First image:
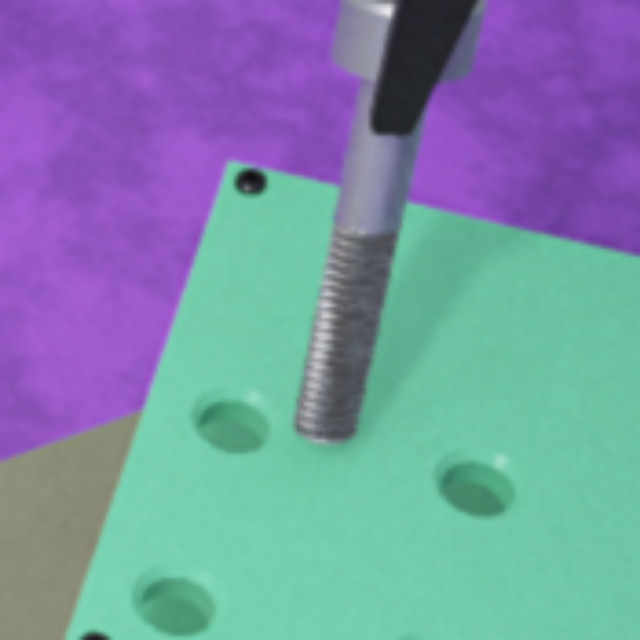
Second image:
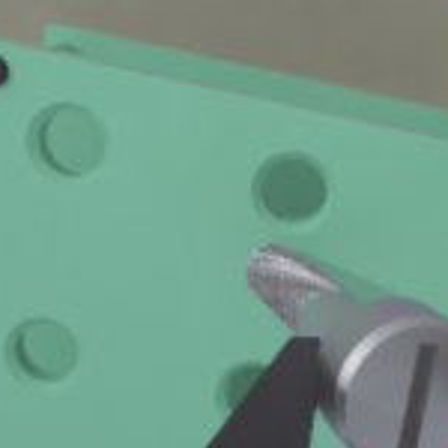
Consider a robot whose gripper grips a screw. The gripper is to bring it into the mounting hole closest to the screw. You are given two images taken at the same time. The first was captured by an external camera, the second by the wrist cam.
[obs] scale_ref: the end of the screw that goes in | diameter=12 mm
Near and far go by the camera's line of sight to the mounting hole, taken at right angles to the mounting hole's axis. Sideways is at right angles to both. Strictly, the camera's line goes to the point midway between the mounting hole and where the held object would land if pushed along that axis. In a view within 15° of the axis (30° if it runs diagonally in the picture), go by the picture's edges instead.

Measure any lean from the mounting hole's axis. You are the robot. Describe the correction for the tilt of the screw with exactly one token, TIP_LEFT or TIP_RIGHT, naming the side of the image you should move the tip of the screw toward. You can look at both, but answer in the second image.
TIP_RIGHT

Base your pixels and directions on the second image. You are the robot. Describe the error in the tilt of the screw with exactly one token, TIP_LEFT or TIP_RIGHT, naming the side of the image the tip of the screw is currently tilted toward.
TIP_LEFT

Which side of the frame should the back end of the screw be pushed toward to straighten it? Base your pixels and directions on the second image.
Left

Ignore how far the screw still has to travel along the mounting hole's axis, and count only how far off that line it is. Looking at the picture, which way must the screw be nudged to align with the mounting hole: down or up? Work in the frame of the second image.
Up

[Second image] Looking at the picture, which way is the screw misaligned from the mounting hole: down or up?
Down

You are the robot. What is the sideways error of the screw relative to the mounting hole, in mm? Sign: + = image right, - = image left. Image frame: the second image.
-4 mm

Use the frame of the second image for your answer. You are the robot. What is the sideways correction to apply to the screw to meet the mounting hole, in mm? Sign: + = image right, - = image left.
+4 mm

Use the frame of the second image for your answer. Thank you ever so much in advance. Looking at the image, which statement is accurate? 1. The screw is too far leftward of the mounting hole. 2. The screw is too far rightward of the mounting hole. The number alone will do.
1

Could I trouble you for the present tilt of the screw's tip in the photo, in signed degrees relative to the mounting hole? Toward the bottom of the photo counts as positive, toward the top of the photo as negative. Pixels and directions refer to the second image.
+2°

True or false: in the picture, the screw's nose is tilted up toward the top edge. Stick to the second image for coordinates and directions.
False

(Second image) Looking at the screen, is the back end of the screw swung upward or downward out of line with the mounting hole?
upward
